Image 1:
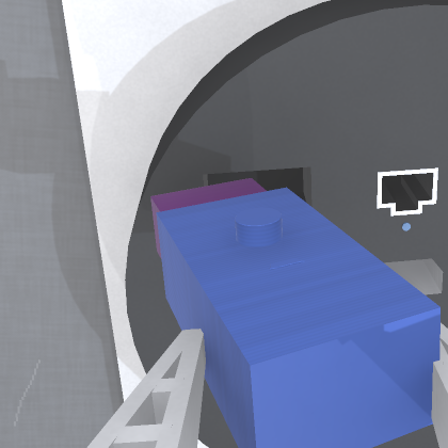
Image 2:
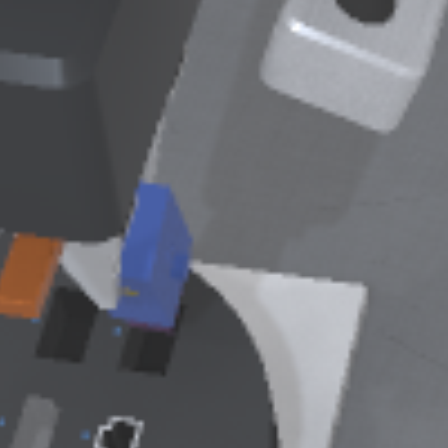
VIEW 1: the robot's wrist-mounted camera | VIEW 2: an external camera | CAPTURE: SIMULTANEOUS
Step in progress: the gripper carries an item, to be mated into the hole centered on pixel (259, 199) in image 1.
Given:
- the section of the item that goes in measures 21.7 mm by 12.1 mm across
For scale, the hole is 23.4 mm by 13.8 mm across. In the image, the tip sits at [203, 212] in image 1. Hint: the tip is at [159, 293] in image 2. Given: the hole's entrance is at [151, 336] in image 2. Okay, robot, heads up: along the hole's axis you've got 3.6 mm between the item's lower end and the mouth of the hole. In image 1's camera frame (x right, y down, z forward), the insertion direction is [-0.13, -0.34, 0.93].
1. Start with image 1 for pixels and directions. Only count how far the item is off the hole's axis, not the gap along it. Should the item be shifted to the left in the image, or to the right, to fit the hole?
It should be shifted to the right.
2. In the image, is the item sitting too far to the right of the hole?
No
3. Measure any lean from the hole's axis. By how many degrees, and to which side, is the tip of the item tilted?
17° to the left
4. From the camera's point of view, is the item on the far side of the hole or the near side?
The far side
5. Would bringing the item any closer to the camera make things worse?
No
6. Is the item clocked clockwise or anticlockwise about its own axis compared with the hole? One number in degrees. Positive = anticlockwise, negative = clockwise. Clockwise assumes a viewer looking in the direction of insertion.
0
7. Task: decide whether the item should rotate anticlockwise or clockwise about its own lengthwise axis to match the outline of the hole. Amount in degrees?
0°
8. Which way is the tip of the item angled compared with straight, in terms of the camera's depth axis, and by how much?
Away from the camera, 5°
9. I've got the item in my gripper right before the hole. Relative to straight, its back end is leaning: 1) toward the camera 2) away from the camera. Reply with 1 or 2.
1
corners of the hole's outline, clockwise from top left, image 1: [202, 174], [311, 166], [312, 222], [207, 231]
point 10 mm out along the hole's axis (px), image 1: [261, 220]
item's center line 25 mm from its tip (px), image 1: [241, 258]
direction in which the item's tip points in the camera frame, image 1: [-0.42, -0.23, 0.88]
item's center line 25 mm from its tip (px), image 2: [148, 270]
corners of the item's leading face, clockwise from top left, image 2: [147, 255], [187, 262], [171, 332], [131, 325]
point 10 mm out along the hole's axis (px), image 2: [146, 317]
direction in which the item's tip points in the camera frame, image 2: [-0.01, 0.28, 0.96]
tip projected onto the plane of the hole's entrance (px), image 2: [161, 300]
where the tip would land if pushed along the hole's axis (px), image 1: [204, 204]
